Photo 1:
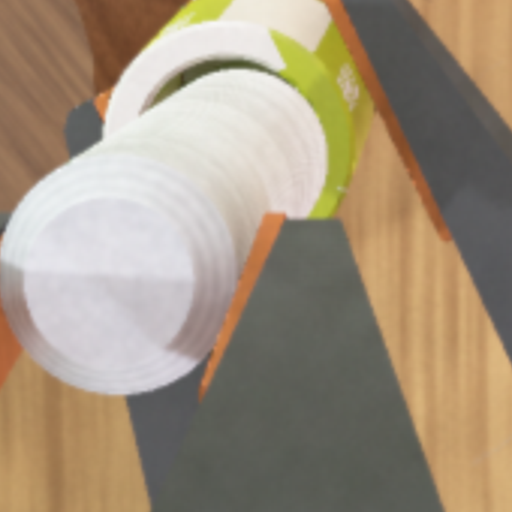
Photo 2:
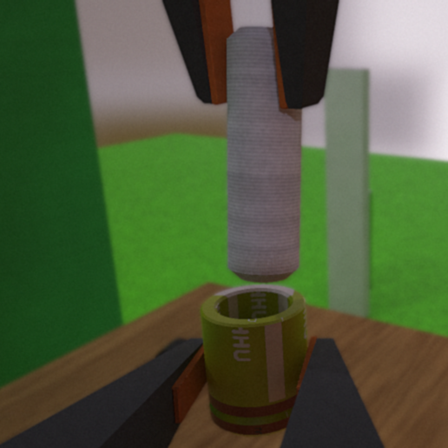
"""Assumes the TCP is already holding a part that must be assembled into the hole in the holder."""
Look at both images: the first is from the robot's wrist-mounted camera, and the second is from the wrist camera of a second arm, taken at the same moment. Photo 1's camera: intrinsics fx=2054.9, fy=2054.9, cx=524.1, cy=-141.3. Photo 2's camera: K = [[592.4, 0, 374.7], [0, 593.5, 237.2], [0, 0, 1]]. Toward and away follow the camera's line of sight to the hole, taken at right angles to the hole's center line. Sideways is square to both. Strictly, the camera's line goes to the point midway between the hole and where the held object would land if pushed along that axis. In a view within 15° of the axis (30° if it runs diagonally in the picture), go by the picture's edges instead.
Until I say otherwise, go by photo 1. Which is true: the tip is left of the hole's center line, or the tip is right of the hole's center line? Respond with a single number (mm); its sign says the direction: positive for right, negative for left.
1.3
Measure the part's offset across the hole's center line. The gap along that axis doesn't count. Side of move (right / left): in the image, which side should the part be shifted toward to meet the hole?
Left
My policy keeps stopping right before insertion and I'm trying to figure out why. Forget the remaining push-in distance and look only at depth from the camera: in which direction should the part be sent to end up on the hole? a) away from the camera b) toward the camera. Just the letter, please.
a
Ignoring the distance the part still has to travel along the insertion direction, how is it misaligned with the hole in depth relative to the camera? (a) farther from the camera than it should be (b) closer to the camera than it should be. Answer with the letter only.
b
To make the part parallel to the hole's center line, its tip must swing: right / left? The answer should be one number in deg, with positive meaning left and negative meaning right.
4
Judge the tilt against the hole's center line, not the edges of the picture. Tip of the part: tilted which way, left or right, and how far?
4° to the right
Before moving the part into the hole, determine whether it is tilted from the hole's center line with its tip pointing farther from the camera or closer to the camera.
farther
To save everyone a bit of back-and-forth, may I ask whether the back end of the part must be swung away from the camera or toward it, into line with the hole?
Away
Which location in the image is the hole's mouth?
[228, 146]
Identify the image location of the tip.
[243, 153]
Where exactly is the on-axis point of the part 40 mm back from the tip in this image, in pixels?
[125, 266]
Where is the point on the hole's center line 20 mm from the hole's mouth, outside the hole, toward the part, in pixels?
[180, 224]
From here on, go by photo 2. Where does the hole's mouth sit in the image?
[253, 302]
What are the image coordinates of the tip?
[263, 276]
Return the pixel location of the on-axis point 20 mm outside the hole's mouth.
[247, 200]
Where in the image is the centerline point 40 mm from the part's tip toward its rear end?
[265, 54]
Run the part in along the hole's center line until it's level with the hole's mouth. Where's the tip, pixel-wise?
[265, 302]
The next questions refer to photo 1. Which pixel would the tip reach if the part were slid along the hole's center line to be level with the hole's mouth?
[254, 135]
